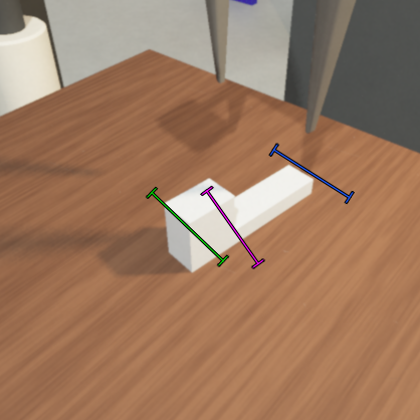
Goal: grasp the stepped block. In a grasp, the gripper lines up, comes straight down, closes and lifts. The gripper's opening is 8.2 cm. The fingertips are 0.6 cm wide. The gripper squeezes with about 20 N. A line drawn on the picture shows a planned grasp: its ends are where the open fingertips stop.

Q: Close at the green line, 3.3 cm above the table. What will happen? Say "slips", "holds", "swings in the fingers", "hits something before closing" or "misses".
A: holds
